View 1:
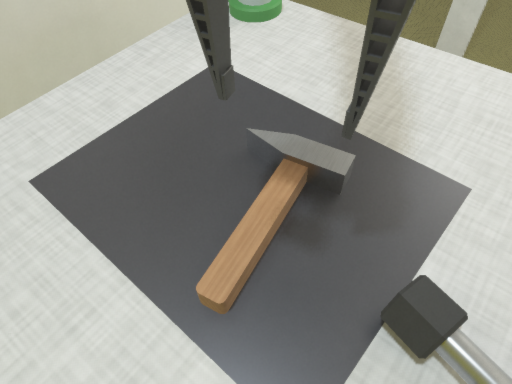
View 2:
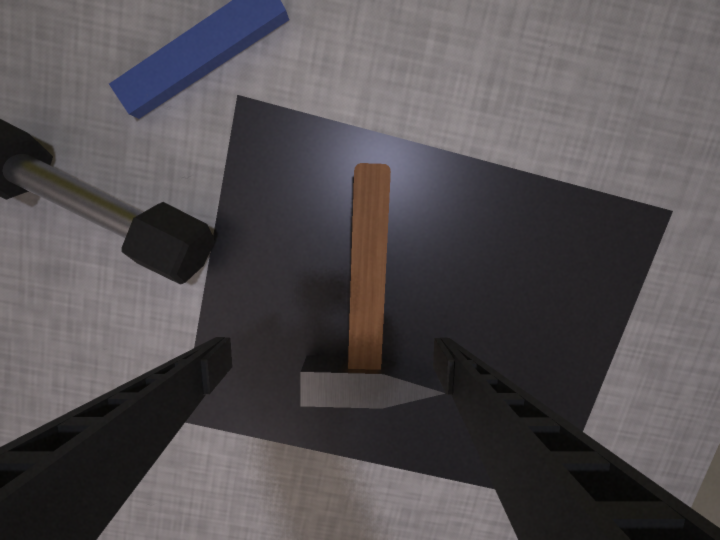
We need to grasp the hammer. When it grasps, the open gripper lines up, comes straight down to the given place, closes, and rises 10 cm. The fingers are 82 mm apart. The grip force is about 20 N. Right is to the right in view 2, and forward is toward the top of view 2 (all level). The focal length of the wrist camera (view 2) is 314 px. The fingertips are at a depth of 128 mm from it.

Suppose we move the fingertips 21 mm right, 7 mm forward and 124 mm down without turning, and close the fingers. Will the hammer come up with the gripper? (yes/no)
no

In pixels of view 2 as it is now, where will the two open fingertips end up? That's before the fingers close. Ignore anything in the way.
(320, 276) and (423, 277)

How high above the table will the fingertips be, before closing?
26 mm

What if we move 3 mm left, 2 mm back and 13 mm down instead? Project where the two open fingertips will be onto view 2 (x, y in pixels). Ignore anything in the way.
(237, 342) and (419, 343)

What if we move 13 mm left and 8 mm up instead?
(188, 361) and (404, 362)

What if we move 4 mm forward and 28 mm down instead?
(253, 320) and (419, 320)

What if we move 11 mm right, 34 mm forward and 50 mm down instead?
(283, 253) and (433, 254)
